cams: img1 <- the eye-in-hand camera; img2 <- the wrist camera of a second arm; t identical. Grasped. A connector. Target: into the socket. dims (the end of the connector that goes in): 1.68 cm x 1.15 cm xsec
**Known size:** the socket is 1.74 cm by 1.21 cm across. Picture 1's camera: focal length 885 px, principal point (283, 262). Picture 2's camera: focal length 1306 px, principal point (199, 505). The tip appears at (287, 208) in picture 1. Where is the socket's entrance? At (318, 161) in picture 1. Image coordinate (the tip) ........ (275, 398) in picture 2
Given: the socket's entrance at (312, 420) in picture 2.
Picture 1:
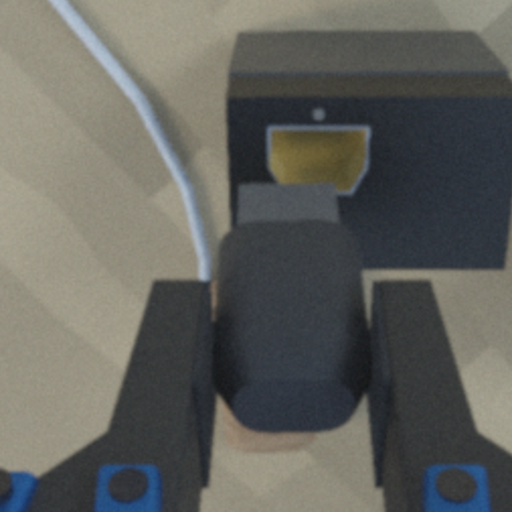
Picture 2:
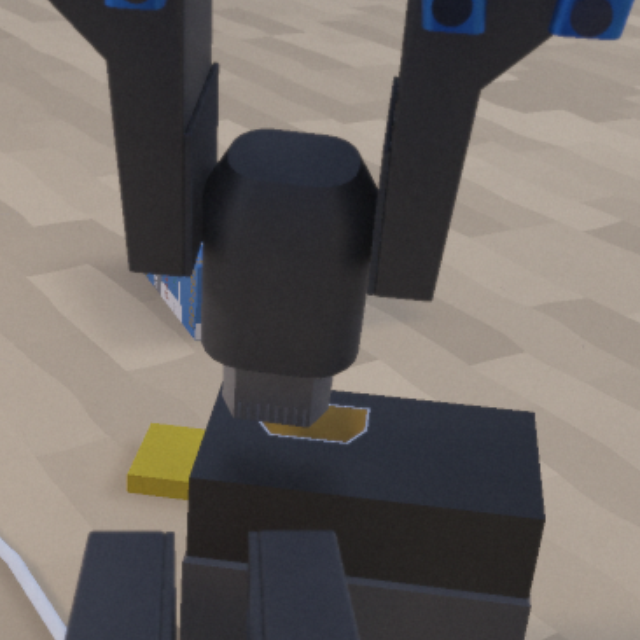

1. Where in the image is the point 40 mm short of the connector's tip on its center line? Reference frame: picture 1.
(292, 383)
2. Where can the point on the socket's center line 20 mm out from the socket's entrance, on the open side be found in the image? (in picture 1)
(321, 203)
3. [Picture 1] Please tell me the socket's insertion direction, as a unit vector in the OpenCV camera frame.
[0.01, -0.45, 0.89]
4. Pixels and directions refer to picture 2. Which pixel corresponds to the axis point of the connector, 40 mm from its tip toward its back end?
(292, 184)
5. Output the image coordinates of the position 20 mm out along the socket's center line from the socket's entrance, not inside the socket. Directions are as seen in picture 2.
(322, 308)
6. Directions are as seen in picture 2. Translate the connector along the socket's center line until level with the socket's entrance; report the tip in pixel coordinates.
(273, 435)
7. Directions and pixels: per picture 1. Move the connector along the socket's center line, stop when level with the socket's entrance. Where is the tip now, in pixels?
(287, 194)
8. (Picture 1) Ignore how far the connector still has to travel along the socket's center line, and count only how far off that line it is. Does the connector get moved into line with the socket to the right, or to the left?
right
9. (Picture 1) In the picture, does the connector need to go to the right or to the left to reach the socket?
It needs to go to the right.
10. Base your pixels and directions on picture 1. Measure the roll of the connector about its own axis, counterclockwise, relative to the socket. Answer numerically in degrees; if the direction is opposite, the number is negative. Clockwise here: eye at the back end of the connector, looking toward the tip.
0.0
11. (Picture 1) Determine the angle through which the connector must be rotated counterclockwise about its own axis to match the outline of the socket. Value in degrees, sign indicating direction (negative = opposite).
0.0
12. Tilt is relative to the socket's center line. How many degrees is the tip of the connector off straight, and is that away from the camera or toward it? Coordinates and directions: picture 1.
16.7°, toward the camera
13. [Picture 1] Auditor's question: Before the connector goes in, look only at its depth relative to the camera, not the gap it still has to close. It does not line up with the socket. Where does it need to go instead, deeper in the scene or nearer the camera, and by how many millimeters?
Nearer the camera, 6.3 mm
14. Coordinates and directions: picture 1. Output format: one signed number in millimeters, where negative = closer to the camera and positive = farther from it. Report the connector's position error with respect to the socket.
6.3
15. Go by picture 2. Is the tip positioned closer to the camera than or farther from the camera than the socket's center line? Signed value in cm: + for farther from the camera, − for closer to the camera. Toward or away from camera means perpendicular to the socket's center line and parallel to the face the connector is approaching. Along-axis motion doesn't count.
-0.61
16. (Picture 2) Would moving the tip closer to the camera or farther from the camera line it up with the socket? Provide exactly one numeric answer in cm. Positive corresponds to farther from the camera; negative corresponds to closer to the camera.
0.61
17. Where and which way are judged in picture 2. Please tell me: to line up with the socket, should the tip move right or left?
right
